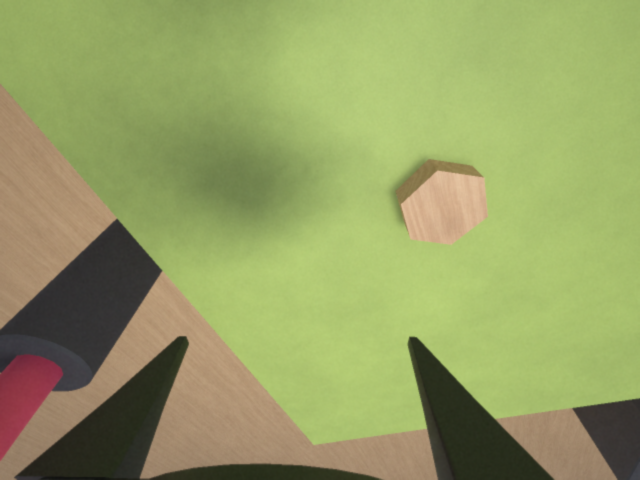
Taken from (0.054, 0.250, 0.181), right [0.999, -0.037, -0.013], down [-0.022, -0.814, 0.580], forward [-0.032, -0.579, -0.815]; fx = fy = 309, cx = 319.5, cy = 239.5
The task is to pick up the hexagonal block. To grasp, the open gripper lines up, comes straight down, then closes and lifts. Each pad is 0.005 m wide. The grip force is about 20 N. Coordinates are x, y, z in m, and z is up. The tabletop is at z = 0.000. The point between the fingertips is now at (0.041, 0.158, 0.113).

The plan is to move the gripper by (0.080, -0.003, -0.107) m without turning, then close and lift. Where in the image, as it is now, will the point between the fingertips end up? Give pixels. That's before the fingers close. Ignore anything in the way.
(435, 198)

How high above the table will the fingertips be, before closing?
0.006 m

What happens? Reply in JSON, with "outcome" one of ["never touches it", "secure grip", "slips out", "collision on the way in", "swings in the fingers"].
{"outcome": "secure grip"}

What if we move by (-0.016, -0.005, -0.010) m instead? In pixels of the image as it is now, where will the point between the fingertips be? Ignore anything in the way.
(258, 327)

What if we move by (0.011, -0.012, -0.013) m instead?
(329, 332)
